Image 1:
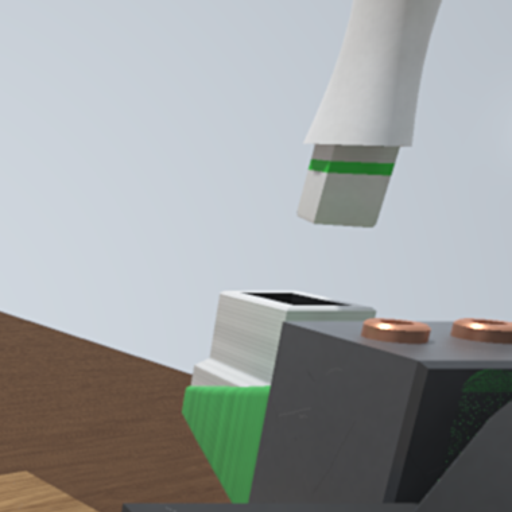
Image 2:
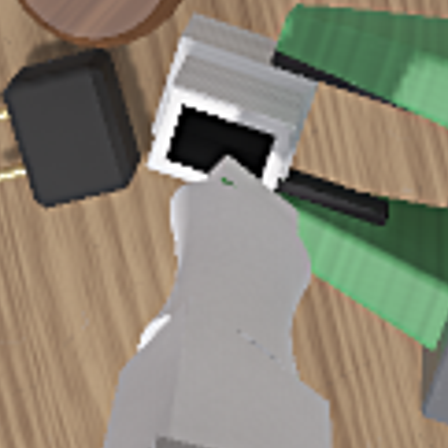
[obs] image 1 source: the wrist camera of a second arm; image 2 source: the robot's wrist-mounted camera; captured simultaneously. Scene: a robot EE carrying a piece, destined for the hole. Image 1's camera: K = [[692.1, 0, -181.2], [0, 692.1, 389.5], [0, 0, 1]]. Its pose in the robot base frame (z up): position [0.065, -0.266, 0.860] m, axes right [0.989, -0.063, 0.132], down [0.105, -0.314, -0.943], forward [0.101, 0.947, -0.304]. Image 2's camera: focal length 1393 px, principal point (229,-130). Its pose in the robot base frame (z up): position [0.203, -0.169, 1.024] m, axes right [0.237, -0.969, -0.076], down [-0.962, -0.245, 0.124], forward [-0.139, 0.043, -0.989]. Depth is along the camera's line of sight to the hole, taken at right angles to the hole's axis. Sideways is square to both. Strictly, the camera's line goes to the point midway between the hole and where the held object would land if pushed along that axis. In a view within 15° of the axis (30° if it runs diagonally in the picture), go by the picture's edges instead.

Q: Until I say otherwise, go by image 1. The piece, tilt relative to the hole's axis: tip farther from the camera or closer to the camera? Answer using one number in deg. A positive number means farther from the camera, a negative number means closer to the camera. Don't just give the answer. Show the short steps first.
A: If it were straight, the piece would be seen about 88° from end-on
It's seen about 85° from end-on
Its tail end leans 88 - 85 = 3° closer to the camera, so its tip points farther from the camera
So: +3
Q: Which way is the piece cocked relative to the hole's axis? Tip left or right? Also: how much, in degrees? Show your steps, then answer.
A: Tip at (332,221)
20 mm back along its center line: (378,62)
If it were straight, that would be at (364,63)
The difference has a component of 14.0 px right
At about 9.8 px/mm, that's 14.0 / 9.8 = 1.4 mm
Its tail end leans asin(1.4 / 20) = 4° that way, so its tip points left
So: 4° left
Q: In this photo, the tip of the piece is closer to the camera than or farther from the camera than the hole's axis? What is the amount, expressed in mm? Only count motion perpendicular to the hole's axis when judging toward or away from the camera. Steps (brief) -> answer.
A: Image 1: tip at (332,221), hole at (292,298)
Image 2: tip at (244,200), hole at (219,147)
Let g be the gap along the axis, d the offset away from image 1's camera, and s the offset to the right in image 1
s ≈ 3.0 mm
In image 1 it looks 10.8 mm out along the axis: 0.99 g + 0.12 d = 10.8
In image 2 it looks 4.9 mm across the axis (right is positive): -0.83 d + 0.56 s = 4.9
Solving: g = 11.4 mm, d = -3.9 mm
So: 3.9 mm closer
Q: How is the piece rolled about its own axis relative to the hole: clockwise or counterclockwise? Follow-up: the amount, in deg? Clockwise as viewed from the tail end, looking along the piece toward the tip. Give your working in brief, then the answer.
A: Across its tip, its midline runs from (305,220) to (361,223)
Matched to the hole, that would run from (309,221) to (356,222)
So it's rolled about 23° clockwise
So: 23° clockwise
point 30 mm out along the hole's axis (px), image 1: (334,80)
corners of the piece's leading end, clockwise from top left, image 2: (227,155), (295,208), (261,245), (193,192)
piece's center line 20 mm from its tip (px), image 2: (235,287)
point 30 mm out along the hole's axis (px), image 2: (178,266)
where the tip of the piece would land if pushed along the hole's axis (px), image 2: (256,159)
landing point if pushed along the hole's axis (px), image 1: (316,303)
